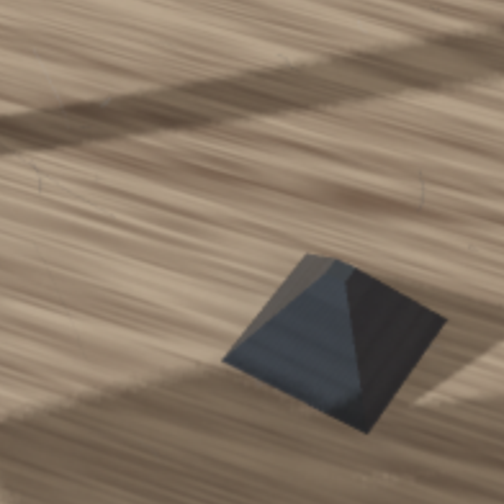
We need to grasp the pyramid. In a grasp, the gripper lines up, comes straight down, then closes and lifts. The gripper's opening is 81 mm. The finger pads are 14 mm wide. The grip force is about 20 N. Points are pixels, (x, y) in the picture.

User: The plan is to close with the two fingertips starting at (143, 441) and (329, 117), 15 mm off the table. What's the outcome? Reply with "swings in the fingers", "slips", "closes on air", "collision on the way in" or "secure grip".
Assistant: closes on air
